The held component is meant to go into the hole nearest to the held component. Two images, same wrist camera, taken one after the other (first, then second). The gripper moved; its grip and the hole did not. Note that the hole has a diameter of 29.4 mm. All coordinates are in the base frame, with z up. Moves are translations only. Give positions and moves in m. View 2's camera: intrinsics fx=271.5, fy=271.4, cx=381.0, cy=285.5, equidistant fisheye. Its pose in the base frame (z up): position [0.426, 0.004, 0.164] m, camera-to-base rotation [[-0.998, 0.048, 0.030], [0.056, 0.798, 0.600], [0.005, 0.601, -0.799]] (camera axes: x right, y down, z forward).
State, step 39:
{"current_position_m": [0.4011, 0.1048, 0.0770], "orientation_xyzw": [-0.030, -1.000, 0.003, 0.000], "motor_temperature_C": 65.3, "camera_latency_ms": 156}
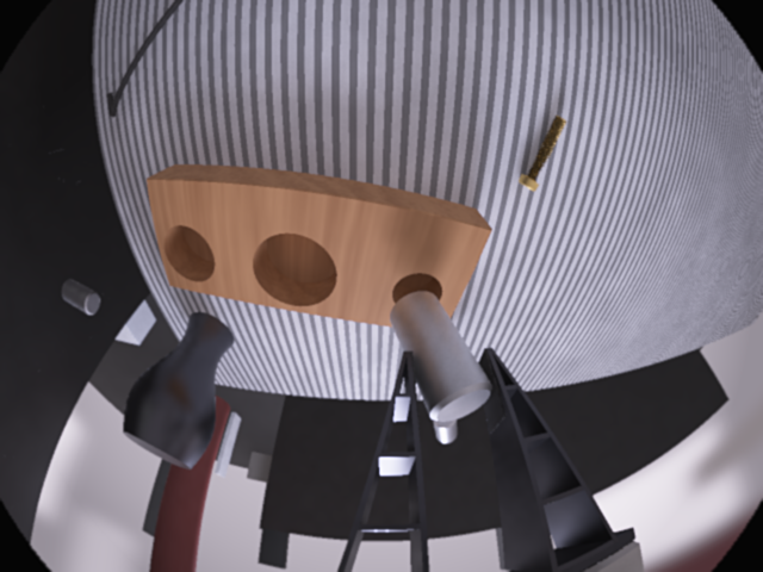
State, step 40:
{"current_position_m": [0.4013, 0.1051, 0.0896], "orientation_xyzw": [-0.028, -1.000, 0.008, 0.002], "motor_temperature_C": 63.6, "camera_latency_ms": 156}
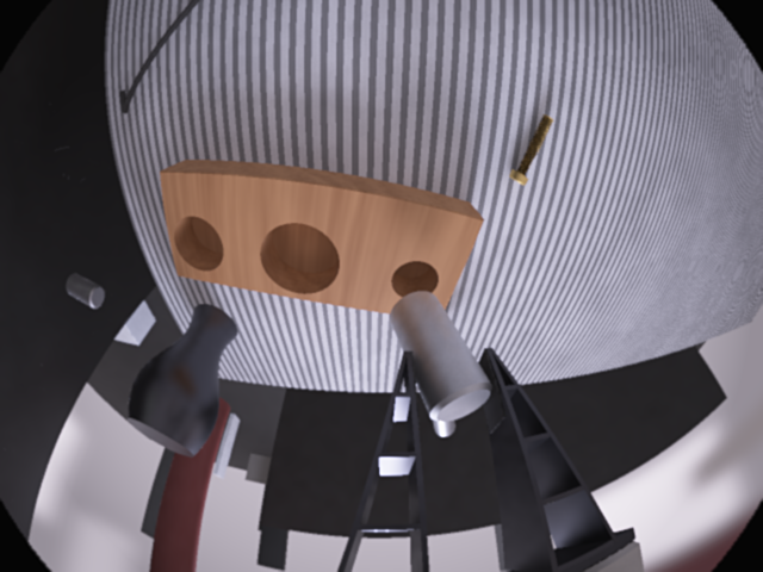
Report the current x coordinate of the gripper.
0.4013 m
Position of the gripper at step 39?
[0.4011, 0.1048, 0.0770]
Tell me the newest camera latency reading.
156 ms
